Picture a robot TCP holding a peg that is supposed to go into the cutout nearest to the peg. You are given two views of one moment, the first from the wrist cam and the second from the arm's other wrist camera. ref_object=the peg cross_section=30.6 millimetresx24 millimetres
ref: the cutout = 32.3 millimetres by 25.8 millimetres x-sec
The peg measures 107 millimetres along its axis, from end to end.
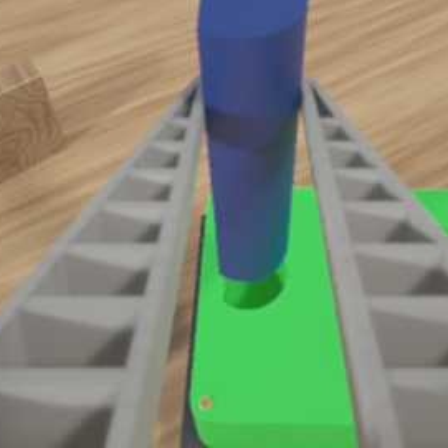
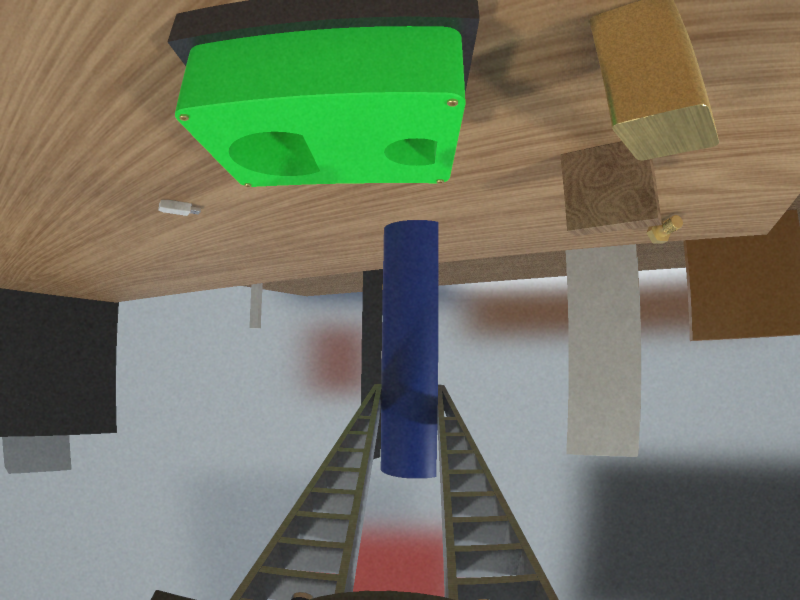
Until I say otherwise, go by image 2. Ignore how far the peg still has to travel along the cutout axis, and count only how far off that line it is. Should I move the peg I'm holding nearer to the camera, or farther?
I should move it farther.
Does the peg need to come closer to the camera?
No.
